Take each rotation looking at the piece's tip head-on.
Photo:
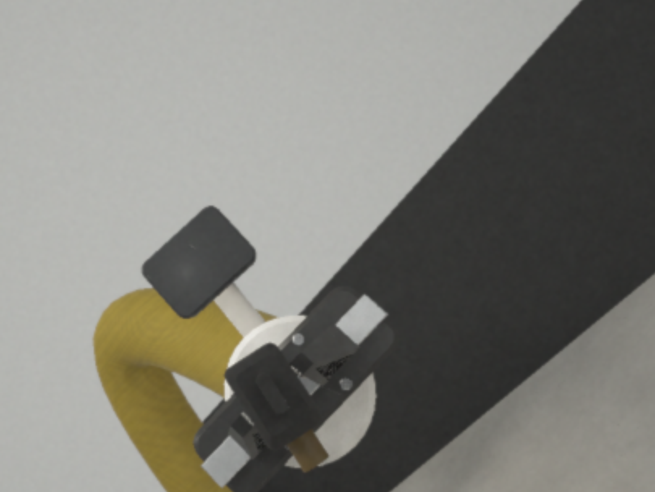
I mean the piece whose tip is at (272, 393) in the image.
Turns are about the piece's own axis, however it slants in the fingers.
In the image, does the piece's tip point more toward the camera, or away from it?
Toward
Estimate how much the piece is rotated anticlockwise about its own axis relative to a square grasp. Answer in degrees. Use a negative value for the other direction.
-13
